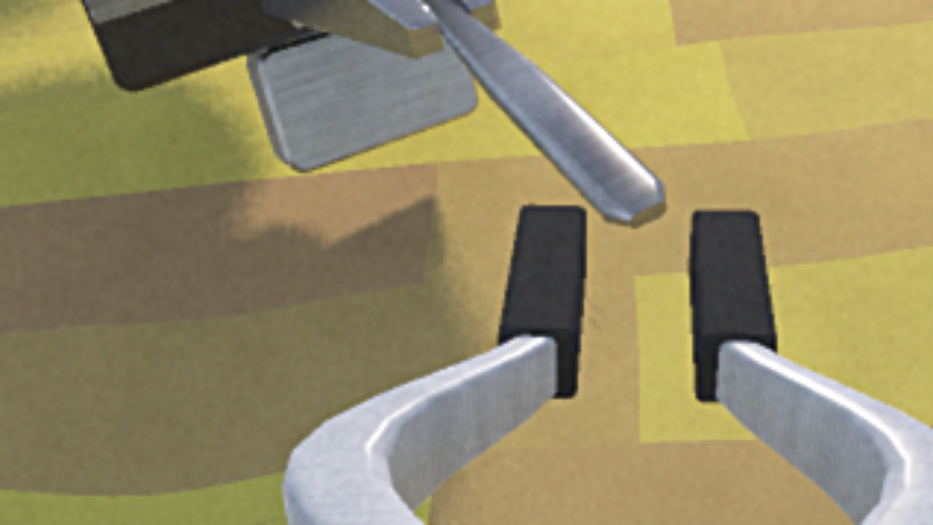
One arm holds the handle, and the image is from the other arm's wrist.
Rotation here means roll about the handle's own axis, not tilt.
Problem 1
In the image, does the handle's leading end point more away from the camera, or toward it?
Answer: toward

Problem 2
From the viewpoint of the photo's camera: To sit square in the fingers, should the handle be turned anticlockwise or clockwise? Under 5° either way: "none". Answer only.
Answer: none
